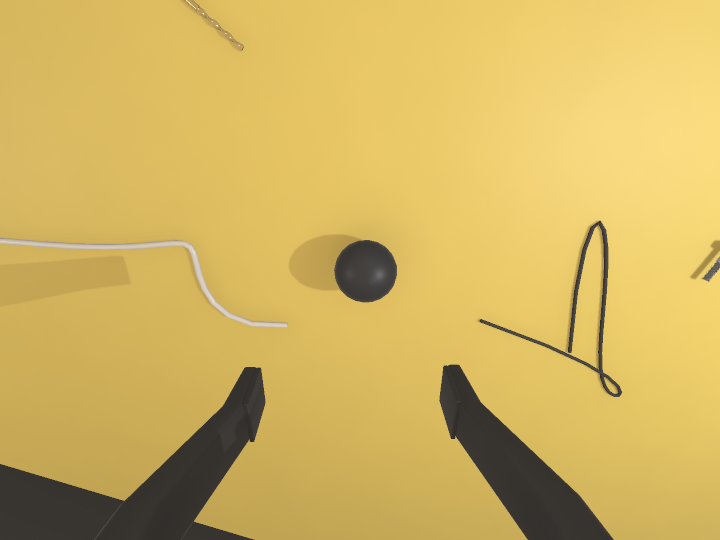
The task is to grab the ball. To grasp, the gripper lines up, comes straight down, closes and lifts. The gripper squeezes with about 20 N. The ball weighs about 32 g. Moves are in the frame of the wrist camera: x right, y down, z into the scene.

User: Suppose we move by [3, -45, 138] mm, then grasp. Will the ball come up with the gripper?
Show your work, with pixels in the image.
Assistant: Open fingertips: [316, 269] and [404, 268]
Their height above the table: 17 mm
Way in: clear.
The fingers overlap it by 30 mm from their tips.
Width at the pads: 46 mm
Once gripped, the pads press on it head-on.
Weight: about 32 g
Center of mass: [365, 271], 1 mm horizontally from the middle of where it's gripped
The pads can hold that.
Answer: Yes

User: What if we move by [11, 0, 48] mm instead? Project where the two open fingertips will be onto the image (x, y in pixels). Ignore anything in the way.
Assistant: [309, 355] and [440, 353]

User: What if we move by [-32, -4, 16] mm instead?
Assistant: [199, 363] and [359, 361]
